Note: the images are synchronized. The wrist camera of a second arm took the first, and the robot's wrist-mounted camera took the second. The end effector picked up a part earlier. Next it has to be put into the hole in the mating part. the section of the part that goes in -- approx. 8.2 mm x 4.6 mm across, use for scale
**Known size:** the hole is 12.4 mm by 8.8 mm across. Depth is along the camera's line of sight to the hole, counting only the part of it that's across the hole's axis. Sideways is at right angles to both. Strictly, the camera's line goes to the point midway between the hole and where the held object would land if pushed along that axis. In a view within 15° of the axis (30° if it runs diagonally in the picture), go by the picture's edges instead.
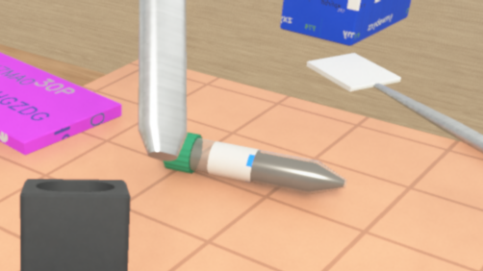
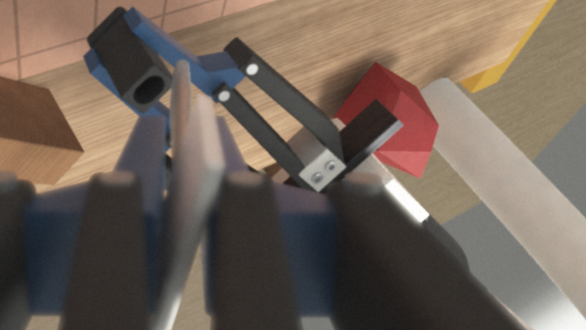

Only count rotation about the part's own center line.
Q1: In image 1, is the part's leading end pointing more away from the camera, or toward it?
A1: toward
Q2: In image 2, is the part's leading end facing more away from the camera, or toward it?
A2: away
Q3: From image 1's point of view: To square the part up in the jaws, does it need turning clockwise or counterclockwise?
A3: clockwise
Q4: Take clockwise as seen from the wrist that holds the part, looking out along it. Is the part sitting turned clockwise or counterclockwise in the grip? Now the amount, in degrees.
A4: clockwise, 17°
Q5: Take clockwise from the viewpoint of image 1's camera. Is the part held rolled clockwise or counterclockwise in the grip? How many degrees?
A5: counterclockwise, 17°
